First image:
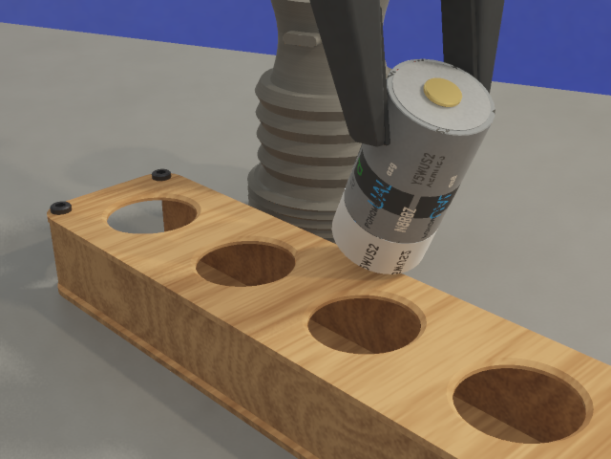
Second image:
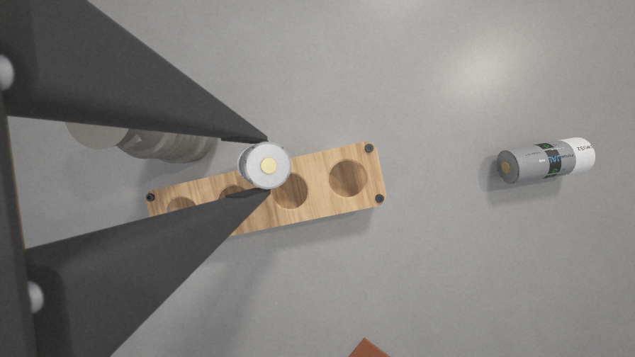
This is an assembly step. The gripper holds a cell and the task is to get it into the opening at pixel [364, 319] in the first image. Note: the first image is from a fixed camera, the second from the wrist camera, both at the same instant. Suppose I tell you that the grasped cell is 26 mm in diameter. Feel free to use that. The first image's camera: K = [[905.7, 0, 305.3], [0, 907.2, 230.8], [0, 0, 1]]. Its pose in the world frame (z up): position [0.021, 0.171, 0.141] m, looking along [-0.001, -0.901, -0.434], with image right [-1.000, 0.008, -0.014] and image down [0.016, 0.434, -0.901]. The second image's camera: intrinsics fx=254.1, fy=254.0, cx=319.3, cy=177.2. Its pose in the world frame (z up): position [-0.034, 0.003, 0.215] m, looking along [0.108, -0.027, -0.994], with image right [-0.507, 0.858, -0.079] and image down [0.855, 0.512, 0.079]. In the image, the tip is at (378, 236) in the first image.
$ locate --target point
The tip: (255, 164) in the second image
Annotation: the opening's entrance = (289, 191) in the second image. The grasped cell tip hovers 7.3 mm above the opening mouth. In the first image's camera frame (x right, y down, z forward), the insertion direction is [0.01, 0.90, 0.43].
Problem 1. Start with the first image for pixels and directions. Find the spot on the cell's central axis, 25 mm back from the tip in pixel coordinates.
(407, 171)
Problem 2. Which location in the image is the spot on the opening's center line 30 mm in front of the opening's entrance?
(365, 205)
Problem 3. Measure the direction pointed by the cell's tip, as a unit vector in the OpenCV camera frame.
[-0.23, 0.65, 0.72]
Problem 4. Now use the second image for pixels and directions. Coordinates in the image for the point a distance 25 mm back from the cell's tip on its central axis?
(261, 165)
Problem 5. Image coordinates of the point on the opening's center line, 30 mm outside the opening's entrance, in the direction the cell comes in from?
(280, 197)
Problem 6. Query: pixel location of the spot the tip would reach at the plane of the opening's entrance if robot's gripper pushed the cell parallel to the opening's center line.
(259, 164)
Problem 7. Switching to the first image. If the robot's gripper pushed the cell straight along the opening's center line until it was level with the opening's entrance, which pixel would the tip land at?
(377, 261)
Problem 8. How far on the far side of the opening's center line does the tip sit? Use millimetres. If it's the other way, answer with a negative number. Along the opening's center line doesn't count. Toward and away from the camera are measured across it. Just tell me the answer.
30.6
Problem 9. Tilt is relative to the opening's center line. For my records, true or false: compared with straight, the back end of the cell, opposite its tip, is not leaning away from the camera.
True
